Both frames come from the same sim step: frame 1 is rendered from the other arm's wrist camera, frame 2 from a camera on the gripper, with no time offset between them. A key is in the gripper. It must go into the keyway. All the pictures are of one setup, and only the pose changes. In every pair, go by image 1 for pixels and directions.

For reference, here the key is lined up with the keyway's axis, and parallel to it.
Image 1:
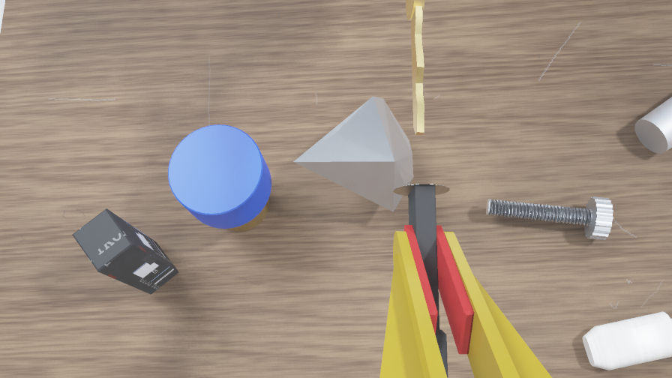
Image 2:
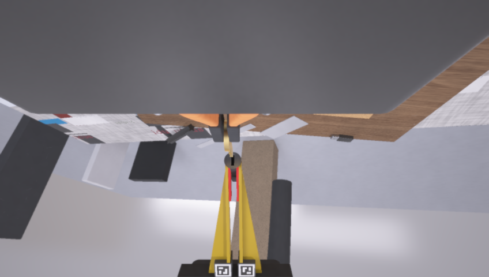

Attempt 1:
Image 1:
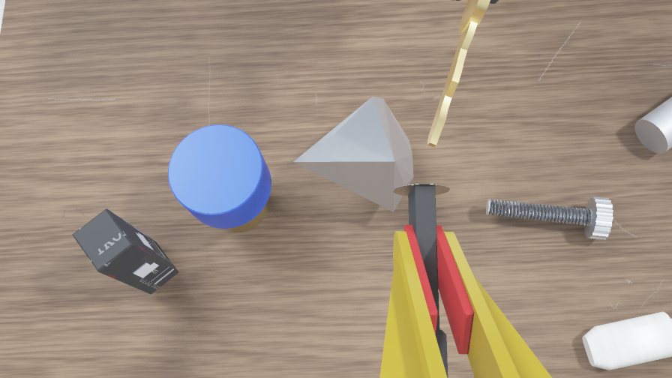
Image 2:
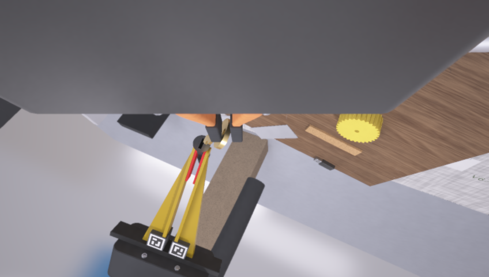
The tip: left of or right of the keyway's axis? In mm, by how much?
Right, 3.0 mm
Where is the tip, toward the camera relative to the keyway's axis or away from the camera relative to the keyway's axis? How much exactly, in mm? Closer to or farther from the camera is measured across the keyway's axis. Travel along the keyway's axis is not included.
Away, 0.5 mm
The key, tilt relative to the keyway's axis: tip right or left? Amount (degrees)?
Left, 19°
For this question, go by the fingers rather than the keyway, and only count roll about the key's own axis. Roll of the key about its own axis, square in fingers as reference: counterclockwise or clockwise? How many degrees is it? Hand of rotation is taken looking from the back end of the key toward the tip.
Clockwise, 19°
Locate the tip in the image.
[431, 144]

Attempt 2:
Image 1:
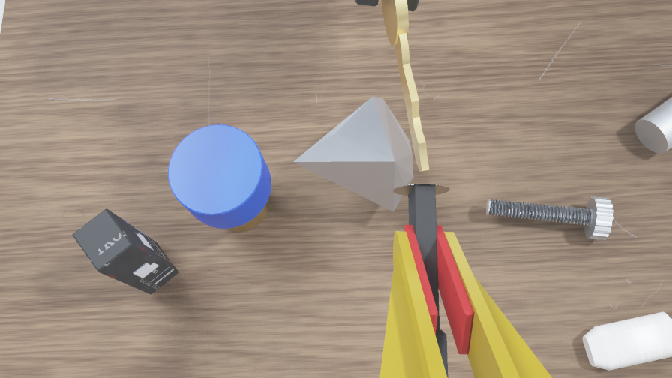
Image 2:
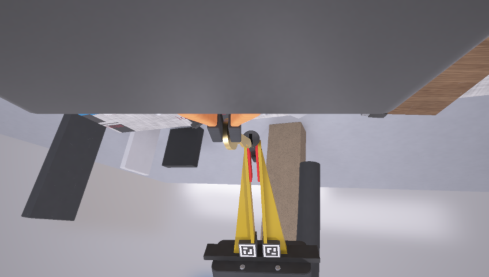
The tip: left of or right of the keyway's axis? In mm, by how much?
Right, 1.0 mm
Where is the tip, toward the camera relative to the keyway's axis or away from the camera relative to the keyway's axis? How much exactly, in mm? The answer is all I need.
Toward, 5.9 mm
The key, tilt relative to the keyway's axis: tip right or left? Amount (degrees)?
Right, 9°
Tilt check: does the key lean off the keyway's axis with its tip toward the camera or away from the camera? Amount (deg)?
Away, 7°
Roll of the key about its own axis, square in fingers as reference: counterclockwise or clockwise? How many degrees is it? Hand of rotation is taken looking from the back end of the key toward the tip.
Counterclockwise, 1°
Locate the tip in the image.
[424, 171]
